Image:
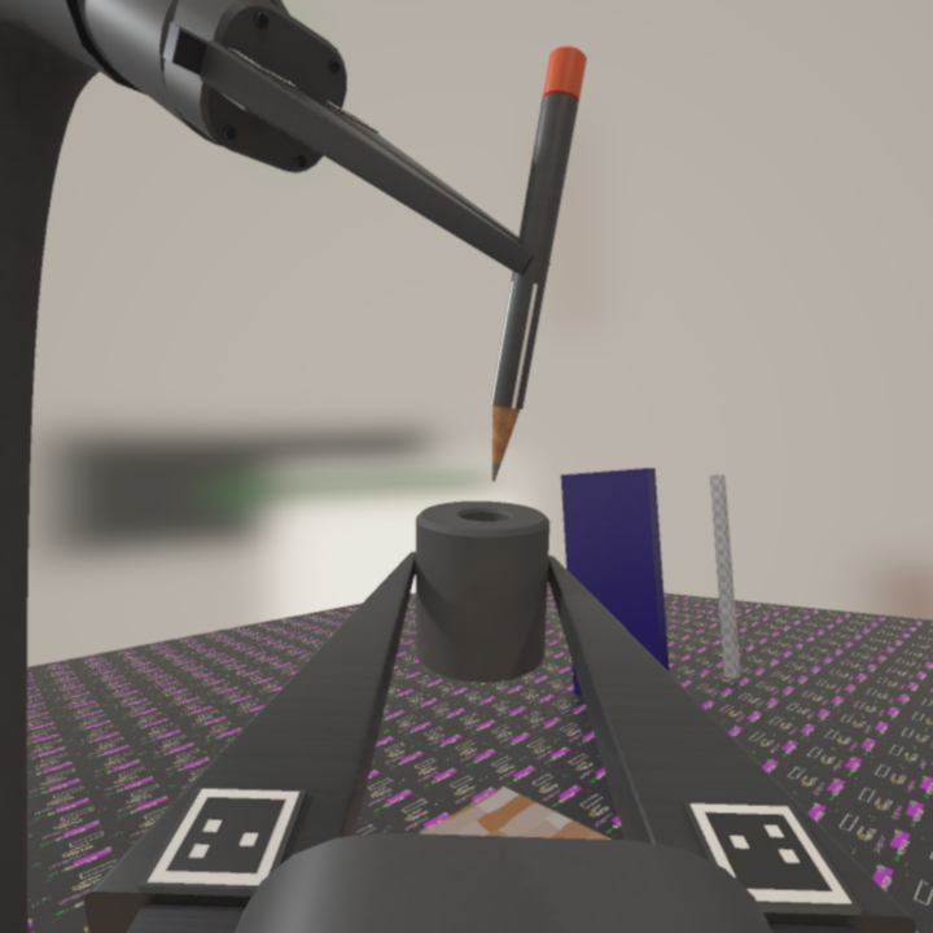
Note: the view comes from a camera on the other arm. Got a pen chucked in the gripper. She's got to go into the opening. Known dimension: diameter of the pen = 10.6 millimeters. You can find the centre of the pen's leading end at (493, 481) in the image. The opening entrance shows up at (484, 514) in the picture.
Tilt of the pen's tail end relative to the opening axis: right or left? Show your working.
Leading end at (493, 481)
50 mm back along its center line: (520, 326)
If it were straight, that would be at (497, 324)
The difference has a component of 23.3 px right
At about 3.21 px/mm, that's 23.3 / 3.21 = 7.3 mm
Its tail end leans asin(7.3 / 50) = 8° that way, so its leading end points left
Answer: right

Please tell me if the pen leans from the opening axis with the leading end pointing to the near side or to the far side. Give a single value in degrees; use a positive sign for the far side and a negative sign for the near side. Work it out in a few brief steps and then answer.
If it were straight, the pen would be seen about 80° from end-on
It's seen about 77° from end-on
Its tail end leans 80 - 77 = 3° to the near side, so its leading end points to the far side
Answer: 3

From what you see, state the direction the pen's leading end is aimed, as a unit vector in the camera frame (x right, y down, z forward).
[-0.16, 0.97, 0.20]

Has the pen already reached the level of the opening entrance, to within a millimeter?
no

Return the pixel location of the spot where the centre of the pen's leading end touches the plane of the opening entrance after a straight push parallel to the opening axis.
(492, 515)
